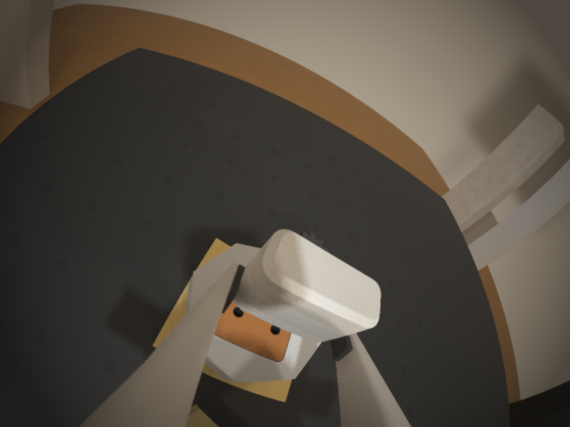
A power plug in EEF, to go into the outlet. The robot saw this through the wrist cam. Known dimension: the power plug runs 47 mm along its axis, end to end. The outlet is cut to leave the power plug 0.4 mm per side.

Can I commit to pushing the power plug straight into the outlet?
Yes. It's lined up and straight, so guide it straight in.
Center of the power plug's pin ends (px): (264, 317)
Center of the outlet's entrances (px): (257, 321)
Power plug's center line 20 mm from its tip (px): (287, 305)
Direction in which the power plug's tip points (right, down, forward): [-0.48, 0.56, 0.67]
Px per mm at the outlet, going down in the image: 2.2
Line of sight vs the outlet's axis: 24.4°
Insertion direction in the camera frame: [-0.49, 0.56, 0.67]
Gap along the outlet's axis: 0.0083 m
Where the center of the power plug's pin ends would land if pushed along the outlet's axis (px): (257, 320)
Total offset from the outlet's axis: 0.0003 m
